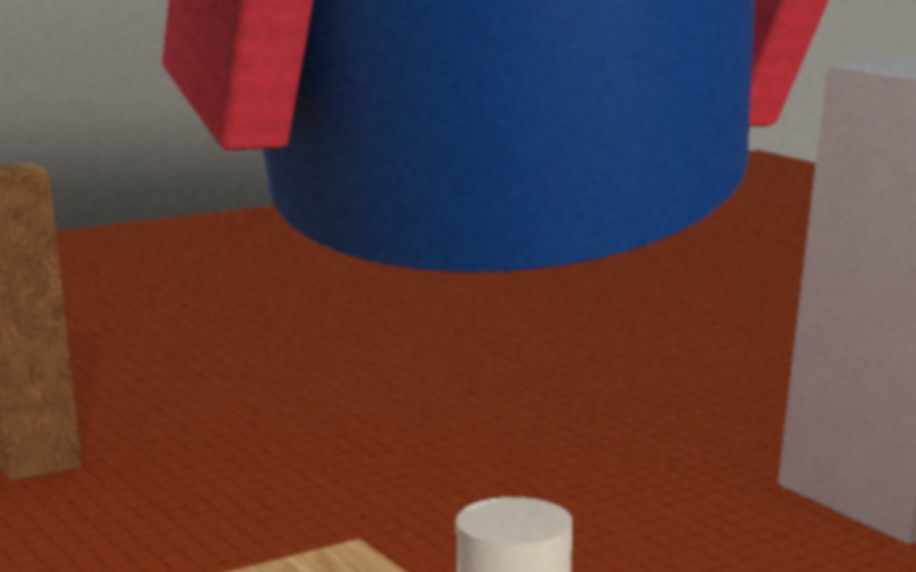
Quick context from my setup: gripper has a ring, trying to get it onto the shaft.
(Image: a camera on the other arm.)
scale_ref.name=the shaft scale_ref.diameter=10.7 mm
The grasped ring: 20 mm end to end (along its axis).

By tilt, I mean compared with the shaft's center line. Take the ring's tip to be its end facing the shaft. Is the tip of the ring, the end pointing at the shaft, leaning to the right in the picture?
Yes
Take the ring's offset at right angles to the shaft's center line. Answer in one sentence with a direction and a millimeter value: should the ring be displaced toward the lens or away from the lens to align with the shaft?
It should be displaced 1.2 mm toward the lens.
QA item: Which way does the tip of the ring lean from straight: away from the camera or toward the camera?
The tip leans 12° away from the camera.
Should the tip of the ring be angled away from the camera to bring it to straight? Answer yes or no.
no
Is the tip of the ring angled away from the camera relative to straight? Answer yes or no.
yes
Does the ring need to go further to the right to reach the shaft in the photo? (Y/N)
Y
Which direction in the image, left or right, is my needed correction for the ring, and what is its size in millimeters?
Right, 0.8 mm
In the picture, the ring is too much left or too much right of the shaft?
Too much left
